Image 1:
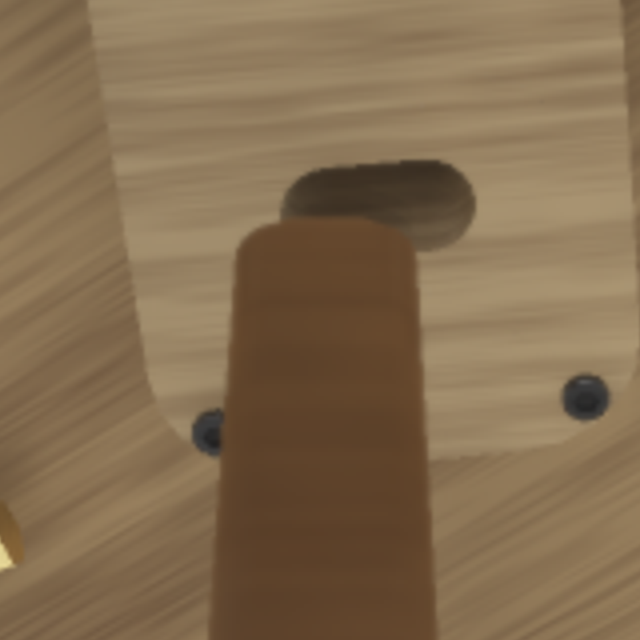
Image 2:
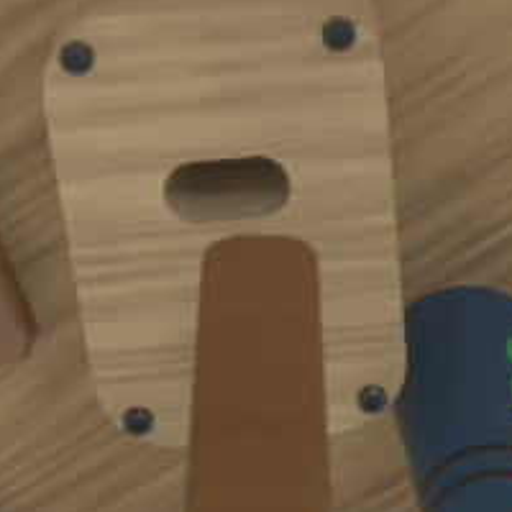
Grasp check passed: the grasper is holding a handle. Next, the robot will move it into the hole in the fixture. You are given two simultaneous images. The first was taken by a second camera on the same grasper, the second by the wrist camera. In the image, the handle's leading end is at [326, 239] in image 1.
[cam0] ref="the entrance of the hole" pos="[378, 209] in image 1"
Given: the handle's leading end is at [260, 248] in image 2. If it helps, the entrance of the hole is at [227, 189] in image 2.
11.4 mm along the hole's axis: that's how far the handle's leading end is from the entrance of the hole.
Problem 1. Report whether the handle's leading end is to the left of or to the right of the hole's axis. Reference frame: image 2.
right

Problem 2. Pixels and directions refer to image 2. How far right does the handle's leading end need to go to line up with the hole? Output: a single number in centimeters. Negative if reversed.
-0.46

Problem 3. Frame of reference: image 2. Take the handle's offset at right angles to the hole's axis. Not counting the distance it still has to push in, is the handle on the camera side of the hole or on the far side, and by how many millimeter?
On the far side, 2.9 mm.

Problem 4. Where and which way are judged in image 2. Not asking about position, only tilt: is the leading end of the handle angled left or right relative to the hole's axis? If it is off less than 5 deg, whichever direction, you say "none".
none

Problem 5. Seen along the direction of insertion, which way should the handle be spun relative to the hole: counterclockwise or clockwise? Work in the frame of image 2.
It should be spun counterclockwise.

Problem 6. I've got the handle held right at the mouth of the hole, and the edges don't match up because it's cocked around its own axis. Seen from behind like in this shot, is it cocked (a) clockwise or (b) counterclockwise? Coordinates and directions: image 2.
a

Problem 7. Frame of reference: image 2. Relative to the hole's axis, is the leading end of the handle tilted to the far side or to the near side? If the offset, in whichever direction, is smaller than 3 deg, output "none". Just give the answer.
none
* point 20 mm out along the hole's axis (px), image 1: [381, 320]
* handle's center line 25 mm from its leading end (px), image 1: [325, 392]
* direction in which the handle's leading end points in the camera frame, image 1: [-0.06, -0.47, 0.88]
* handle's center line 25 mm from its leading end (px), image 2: [259, 345]
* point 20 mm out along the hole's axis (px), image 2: [223, 258]
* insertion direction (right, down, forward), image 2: [-0.06, -0.47, 0.88]
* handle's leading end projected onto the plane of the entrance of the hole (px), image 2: [260, 209]
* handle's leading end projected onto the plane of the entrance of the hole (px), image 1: [327, 179]
